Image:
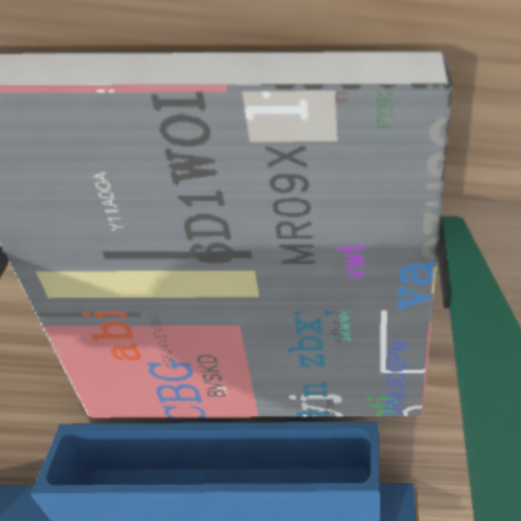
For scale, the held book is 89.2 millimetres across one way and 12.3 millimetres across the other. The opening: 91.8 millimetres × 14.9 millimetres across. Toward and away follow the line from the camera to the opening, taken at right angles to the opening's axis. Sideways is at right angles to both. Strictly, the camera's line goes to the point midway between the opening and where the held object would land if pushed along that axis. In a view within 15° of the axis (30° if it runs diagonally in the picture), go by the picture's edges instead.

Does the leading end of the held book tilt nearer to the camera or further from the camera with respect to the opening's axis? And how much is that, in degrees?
Nearer, 1.1°

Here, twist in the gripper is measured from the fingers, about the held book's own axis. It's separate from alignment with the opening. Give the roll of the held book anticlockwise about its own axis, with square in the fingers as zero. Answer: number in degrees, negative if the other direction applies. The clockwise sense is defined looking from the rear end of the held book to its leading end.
0.0

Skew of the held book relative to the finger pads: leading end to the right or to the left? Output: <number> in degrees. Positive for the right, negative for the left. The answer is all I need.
-0.3

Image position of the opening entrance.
(212, 456)

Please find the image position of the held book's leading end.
(258, 395)

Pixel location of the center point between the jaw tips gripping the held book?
(228, 224)

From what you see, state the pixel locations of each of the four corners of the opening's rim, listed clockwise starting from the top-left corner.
(63, 430), (370, 428), (371, 483), (42, 485)

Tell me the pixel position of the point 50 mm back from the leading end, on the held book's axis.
(234, 274)

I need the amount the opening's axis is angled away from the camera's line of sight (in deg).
26.9°

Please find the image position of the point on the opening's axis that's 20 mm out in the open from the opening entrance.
(200, 421)

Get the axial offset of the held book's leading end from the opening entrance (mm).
23.8 mm

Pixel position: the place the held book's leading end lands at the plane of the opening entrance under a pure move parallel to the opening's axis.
(268, 437)

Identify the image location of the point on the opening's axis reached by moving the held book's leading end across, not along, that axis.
(197, 414)

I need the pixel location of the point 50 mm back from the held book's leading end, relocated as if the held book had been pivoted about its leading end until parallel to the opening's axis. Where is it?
(232, 279)
